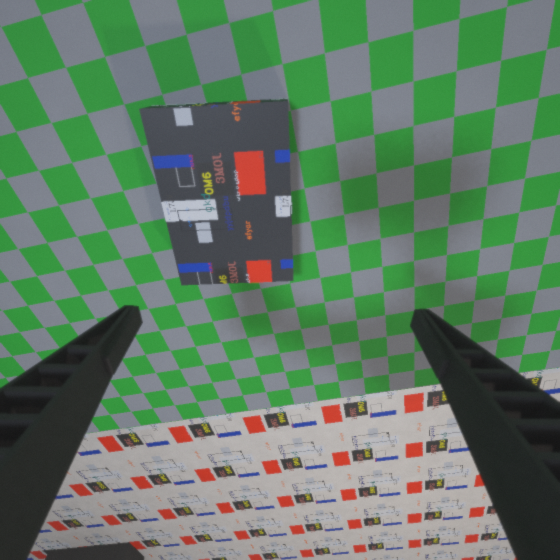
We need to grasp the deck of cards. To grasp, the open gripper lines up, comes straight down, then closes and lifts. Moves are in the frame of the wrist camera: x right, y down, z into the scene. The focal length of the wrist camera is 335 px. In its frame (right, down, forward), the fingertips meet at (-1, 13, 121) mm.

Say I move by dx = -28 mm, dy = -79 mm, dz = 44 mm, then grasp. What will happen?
It's held firmly, and lifts cleanly.

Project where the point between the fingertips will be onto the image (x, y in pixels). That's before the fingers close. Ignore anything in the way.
(221, 145)

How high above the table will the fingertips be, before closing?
11 mm

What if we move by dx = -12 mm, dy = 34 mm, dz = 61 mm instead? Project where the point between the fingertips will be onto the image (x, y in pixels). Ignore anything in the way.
(255, 365)

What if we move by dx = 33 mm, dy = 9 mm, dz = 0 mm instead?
(367, 340)

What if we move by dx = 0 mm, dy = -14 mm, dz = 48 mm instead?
(277, 277)

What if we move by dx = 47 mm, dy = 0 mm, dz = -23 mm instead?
(435, 323)
